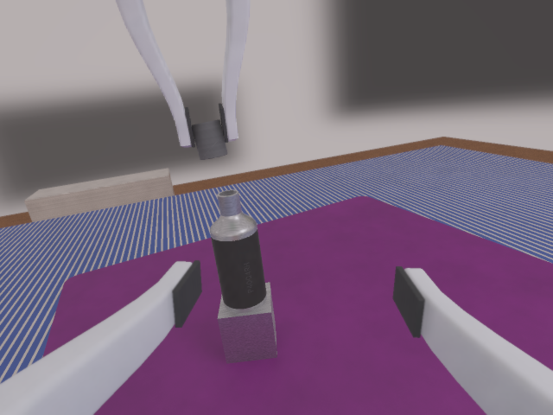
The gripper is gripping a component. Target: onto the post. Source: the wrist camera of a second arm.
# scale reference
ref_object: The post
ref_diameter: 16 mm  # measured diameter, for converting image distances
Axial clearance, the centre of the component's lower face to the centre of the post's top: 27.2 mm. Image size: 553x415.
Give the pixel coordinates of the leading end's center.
[214, 156]
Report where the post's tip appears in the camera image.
[227, 193]
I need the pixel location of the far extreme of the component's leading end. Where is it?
[214, 155]
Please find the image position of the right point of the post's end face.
[238, 191]
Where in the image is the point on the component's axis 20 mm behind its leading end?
[207, 128]
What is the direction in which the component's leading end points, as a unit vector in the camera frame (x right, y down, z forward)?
[0.19, 0.94, 0.27]
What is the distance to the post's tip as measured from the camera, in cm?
24.5 cm
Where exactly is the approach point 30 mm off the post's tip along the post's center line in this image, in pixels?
[221, 152]
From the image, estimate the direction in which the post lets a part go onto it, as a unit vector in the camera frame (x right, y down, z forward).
[0.11, 0.93, 0.34]
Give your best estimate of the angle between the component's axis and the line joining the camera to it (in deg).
85.0°
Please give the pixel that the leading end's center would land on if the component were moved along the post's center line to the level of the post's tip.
[220, 192]
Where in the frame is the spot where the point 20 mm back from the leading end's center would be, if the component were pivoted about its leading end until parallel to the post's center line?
[209, 128]
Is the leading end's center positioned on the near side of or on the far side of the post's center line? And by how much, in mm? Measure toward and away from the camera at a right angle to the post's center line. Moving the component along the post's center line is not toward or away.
Unclear from this view: probably between 6.0 mm to the near side and 6.0 mm to the far side. A closer look or another angle would help.
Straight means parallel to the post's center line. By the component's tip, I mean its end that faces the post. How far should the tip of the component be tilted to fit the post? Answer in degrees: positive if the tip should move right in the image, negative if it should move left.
-4.0°
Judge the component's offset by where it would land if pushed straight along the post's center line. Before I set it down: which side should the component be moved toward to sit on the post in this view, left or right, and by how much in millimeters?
Right, 5.4 millimeters
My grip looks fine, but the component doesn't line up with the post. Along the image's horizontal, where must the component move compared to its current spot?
To the right of it.
